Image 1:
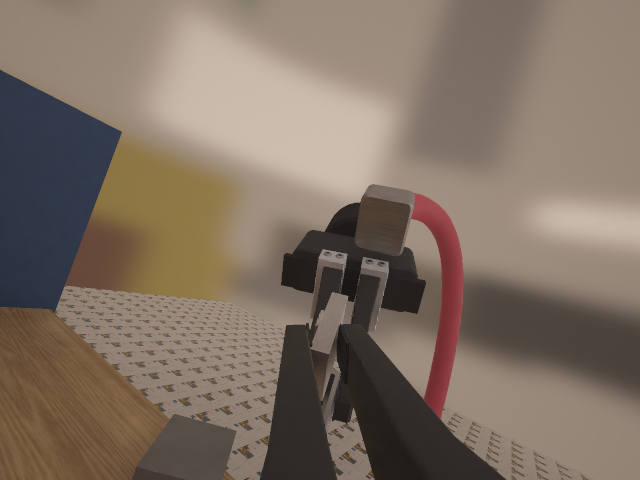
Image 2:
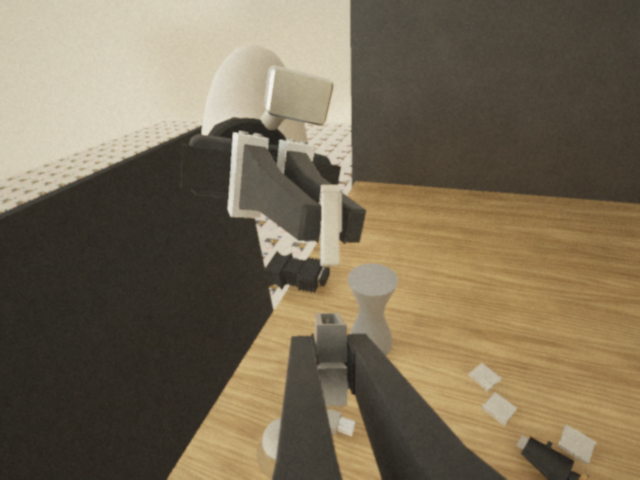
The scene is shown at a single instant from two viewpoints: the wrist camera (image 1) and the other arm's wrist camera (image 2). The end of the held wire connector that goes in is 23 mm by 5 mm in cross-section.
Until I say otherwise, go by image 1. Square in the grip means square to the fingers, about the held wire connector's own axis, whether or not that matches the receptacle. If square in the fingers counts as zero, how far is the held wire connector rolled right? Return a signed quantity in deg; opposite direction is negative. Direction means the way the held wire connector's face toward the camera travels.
-21

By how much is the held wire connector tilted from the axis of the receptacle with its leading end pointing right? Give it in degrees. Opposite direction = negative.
0

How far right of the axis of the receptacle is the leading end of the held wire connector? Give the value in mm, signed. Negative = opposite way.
-0.1

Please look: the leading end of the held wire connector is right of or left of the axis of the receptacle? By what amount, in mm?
left, 0.1 mm
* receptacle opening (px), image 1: [321, 398]
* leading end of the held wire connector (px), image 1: [324, 369]
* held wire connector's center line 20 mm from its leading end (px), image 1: [329, 328]
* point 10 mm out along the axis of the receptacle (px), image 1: [323, 382]
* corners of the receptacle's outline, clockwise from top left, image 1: [322, 370], [335, 374], [318, 431], [304, 426]
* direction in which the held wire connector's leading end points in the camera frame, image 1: [-0.07, 0.83, 0.55]
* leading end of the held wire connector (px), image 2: [329, 265]
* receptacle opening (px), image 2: [329, 318]
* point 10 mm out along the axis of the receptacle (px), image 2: [328, 287]
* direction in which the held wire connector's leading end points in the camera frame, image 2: [0.00, 1.00, -0.07]
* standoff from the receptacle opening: 17.4 mm
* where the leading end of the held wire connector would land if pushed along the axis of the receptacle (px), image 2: [329, 318]
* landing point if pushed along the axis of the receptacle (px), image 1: [320, 398]

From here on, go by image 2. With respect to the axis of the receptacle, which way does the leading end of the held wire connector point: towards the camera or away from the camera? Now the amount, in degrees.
0 deg

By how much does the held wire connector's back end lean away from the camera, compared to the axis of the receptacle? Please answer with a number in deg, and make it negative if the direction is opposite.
0
